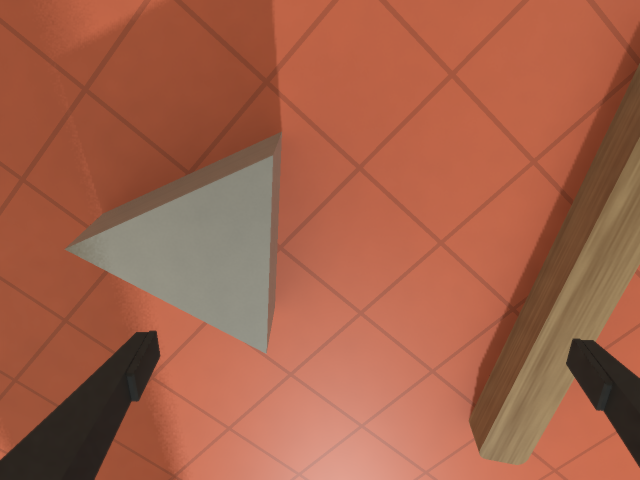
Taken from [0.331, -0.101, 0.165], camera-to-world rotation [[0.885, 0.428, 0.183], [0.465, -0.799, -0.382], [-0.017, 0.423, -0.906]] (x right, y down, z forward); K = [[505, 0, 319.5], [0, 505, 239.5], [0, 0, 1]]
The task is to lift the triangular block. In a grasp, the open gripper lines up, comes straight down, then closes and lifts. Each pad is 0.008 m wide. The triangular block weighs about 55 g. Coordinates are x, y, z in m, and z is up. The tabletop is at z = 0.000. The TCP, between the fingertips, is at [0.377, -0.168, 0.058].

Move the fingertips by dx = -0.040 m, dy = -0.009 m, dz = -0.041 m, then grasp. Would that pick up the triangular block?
Yes.
